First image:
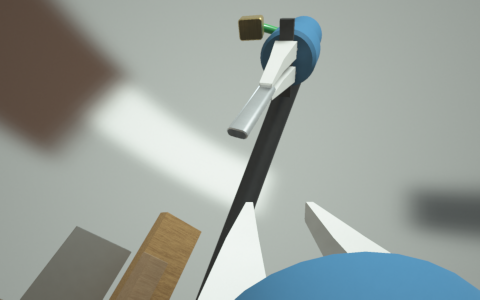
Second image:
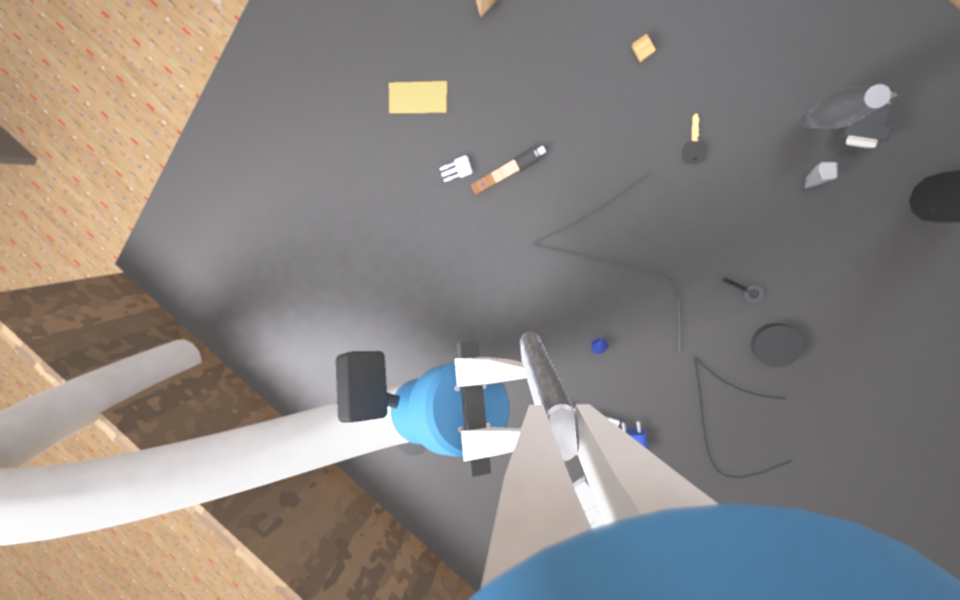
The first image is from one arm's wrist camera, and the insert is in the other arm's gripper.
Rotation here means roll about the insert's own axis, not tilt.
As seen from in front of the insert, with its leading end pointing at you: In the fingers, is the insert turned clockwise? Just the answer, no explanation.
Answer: yes
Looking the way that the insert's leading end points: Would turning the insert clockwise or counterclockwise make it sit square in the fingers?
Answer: clockwise
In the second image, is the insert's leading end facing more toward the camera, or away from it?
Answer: away
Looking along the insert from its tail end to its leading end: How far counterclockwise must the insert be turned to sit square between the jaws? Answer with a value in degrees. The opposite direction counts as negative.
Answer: -6.3
